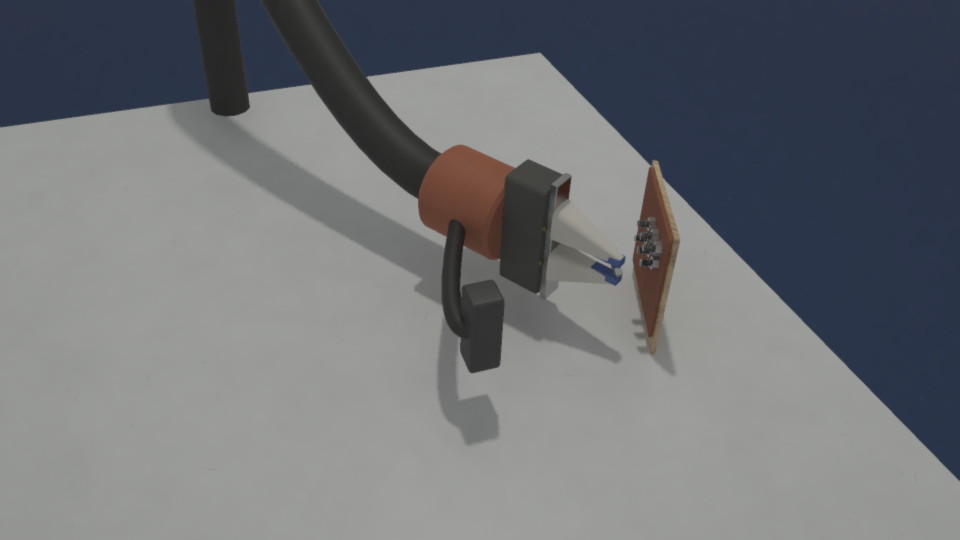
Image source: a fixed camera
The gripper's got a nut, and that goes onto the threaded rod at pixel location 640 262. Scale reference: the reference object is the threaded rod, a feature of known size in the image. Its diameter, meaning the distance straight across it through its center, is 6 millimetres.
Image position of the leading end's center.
(620, 268)
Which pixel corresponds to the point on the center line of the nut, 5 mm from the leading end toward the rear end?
(613, 270)
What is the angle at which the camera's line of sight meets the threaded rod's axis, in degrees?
78.7
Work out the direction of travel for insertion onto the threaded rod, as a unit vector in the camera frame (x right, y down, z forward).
[1.00, 0.03, 0.01]
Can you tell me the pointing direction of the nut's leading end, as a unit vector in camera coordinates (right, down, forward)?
[0.94, -0.33, 0.04]
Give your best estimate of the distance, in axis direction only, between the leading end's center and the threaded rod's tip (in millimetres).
16.2
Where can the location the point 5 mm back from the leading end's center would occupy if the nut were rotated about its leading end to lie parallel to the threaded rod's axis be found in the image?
(613, 268)
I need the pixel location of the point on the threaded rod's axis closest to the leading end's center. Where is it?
(618, 262)
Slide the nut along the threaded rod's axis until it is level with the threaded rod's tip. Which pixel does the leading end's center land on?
(641, 269)
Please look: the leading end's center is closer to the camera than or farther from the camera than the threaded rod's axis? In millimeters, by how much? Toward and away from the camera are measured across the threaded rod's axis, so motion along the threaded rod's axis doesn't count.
Hard to tell from this view: probably between 17.0 mm closer and 1.0 mm closer. A closer look or another angle would help.
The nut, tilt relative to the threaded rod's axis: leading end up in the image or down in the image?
up
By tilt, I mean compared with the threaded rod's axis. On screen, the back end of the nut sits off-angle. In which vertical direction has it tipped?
Down
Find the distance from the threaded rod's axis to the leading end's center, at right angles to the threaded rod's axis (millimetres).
8.2
